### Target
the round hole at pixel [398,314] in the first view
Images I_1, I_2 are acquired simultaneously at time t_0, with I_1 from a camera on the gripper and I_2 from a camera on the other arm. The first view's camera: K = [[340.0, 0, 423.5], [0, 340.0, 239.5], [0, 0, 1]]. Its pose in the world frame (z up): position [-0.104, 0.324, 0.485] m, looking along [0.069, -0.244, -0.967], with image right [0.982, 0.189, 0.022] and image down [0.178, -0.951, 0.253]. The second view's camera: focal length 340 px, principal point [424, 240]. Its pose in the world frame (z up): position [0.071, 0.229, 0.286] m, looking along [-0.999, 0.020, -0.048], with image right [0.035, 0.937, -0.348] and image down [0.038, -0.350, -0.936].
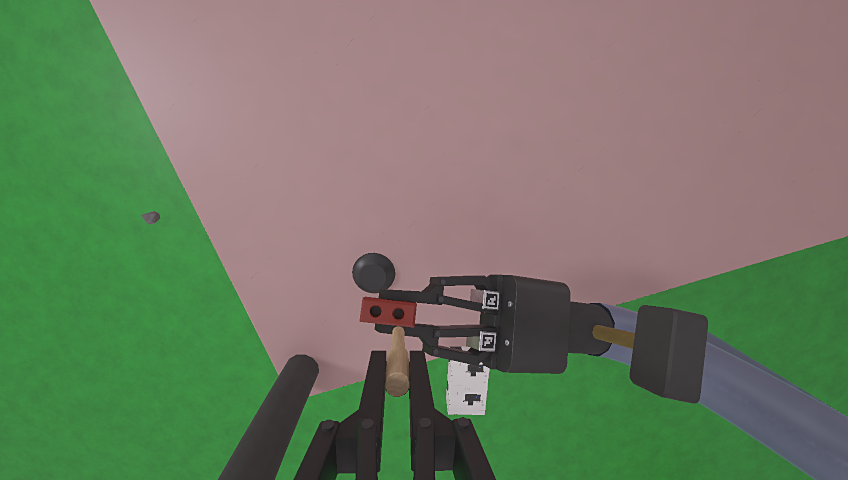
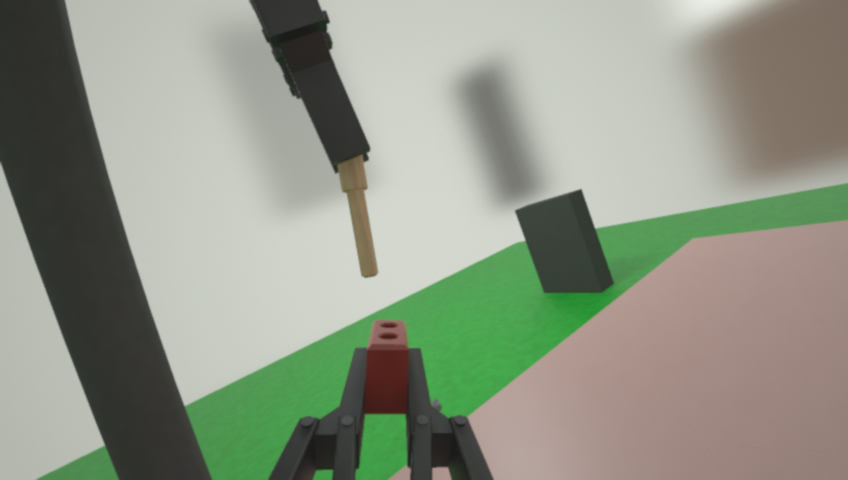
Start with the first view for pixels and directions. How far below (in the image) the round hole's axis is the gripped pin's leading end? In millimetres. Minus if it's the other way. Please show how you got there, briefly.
Leading end at [398, 331], round hole at [398, 314]
Gap along the axis ≈ 29.0 mm
Pushed straight in, it lands at [397, 326]
Its miss has a component of 12.8 px down in the image
Scale that way ≈ 1.3 px/mm
Offset = 12.8 / 1.3 = 9.8 mm
Answer: +9.8
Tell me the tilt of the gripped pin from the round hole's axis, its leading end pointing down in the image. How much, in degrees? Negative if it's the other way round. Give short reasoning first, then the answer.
Leading end at [398, 331]
50 mm back along its center line: [397, 362]
If it were straight, that would be at [400, 343]
The difference has a component of 19.2 px down in the image
At about 1.87 px/mm, that's 19.2 / 1.87 = 10.3 mm
Its rear end leans asin(10.3 / 50) = 12° that way, so its leading end points up in the image
Answer: -12
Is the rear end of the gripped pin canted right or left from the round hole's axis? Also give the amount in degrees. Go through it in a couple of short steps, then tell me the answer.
Leading end at [398, 331]
50 mm back along its center line: [397, 362]
If it were straight, that would be at [400, 343]
The difference has a component of 2.2 px left
At about 1.81 px/mm, that's 2.2 / 1.81 = 1.2 mm
Its rear end leans asin(1.2 / 50) = 1° that way, so its leading end points right
Answer: 1 degree left
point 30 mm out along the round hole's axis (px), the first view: [399, 317]
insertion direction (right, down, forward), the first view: [-0.09, 0.14, 0.99]
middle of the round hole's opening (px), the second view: [388, 335]
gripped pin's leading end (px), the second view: [370, 276]
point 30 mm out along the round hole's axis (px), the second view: [390, 274]
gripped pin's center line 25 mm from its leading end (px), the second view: [361, 225]
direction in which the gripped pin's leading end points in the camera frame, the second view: [0.16, 0.99, 0.05]
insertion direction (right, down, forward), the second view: [-0.04, 1.00, 0.04]
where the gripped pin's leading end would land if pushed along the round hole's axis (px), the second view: [368, 335]
